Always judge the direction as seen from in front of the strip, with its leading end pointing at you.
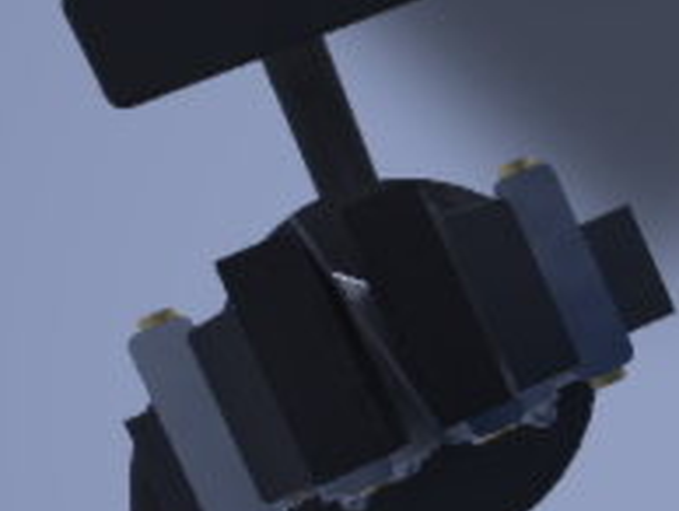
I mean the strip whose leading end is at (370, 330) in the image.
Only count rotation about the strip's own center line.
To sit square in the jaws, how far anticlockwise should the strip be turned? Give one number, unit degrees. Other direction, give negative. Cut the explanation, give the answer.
-10

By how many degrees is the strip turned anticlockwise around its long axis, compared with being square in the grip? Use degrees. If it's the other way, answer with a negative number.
10

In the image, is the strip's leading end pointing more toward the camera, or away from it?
toward
